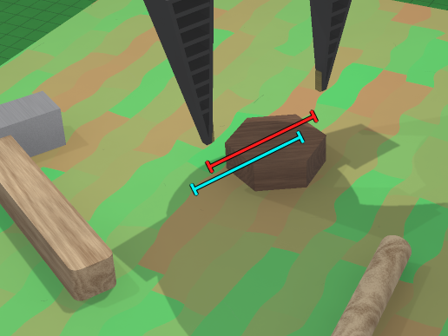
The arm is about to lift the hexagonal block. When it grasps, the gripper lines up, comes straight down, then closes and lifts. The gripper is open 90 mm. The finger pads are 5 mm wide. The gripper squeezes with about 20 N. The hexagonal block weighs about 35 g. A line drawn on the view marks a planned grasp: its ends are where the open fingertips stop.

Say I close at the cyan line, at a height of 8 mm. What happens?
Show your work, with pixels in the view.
Open fingertips: (194, 189) and (300, 137)
Way in: a finger hits the hexagonal block at (298, 120).
Answer: A finger hits the hexagonal block on the way in.
